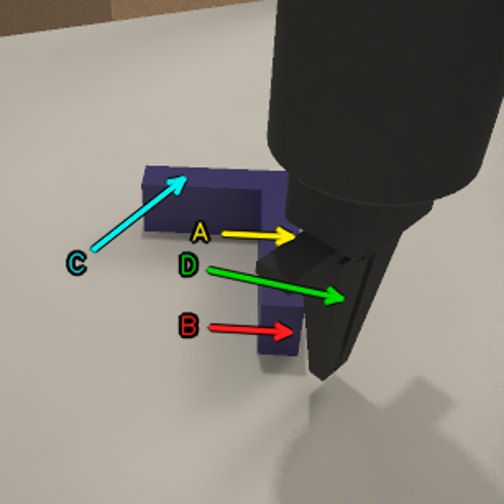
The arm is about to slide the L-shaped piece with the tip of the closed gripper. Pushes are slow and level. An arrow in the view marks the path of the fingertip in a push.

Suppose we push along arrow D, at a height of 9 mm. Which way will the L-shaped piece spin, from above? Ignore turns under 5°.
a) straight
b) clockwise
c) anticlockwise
c
